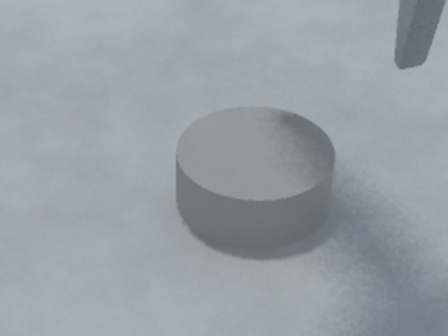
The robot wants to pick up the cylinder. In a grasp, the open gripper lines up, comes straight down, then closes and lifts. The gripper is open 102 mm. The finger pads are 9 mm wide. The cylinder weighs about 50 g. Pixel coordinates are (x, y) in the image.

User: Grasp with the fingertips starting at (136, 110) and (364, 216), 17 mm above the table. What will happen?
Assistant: It's held firmly, and lifts cleanly.
